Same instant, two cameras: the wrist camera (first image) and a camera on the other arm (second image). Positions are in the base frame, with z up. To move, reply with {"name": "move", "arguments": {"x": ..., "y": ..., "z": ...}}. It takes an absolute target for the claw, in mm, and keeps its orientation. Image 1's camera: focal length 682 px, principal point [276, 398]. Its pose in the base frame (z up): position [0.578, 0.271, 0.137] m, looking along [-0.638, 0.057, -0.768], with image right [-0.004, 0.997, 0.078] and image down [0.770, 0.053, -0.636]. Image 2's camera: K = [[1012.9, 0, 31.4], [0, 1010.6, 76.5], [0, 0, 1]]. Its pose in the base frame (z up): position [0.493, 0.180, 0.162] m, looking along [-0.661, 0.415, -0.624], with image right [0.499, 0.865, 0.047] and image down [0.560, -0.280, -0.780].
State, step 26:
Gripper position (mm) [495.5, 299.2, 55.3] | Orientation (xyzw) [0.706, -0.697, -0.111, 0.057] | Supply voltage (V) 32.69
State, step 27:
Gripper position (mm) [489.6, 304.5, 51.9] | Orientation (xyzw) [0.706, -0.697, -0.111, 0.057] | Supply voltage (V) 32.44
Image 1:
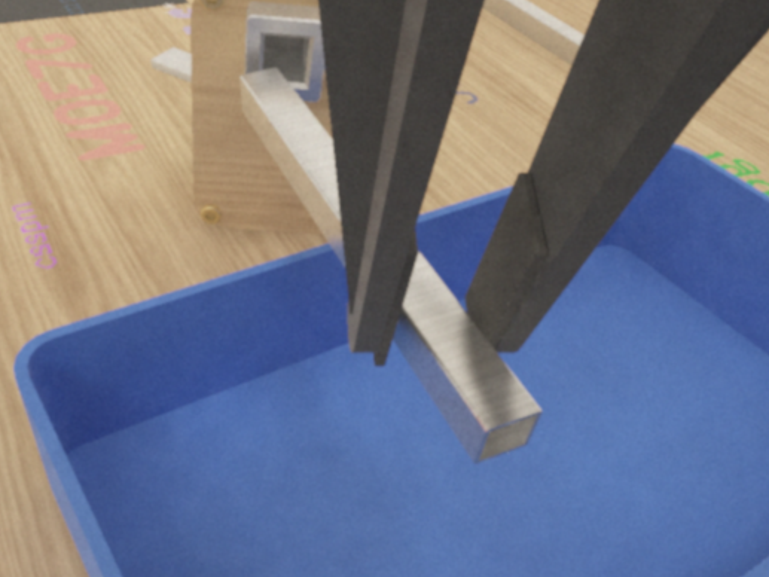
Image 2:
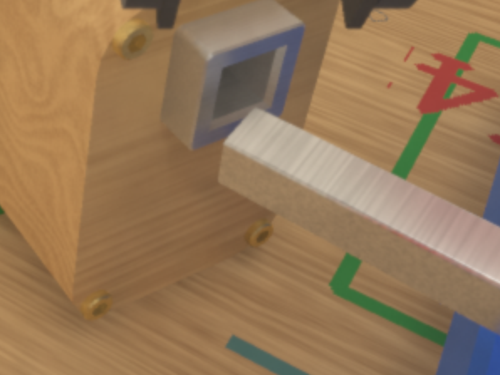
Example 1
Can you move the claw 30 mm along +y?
{"name": "move", "arguments": {"x": 489.6, "y": 334.5, "z": 51.9}}

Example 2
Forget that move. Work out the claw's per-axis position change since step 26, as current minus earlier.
[-5.9, 5.3, -3.4]
